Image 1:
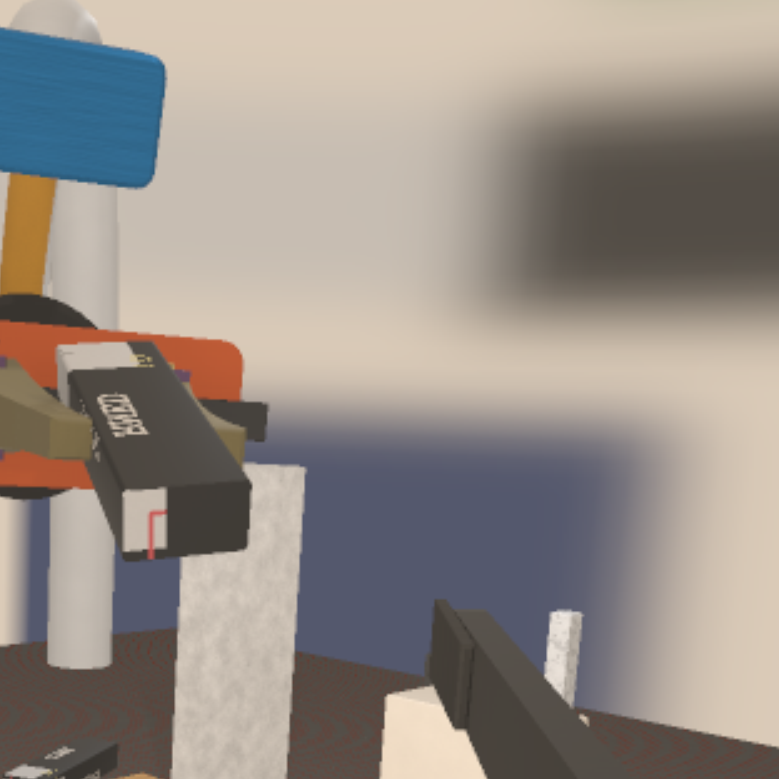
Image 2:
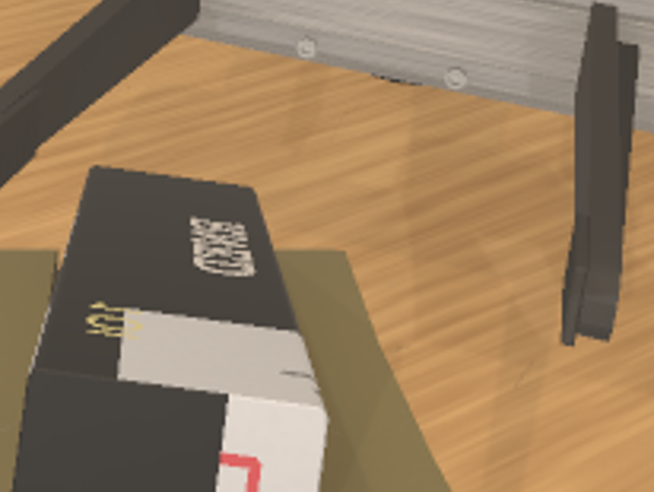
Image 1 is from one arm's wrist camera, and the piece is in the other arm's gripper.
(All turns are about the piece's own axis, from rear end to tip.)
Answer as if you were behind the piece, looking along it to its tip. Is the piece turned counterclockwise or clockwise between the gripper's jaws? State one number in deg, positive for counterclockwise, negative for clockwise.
-8

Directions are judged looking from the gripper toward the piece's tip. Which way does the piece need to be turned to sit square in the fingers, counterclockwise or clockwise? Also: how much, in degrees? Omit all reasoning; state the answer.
Counterclockwise, 8 degrees

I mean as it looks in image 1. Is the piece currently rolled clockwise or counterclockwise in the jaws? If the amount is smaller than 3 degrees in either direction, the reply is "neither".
Counterclockwise

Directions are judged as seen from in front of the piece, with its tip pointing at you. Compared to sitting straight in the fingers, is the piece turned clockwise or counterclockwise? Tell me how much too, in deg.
Counterclockwise, 8 degrees
